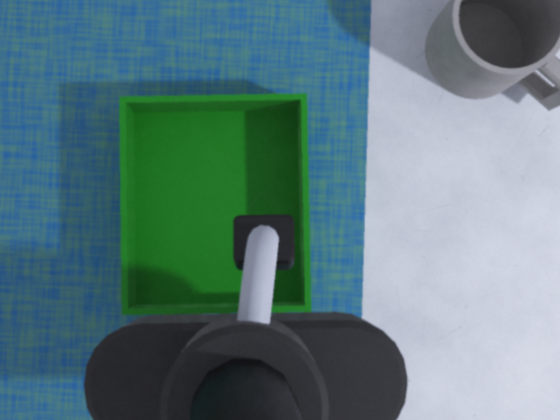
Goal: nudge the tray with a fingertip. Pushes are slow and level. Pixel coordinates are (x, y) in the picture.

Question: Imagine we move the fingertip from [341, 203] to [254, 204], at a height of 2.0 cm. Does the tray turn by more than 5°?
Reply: No.
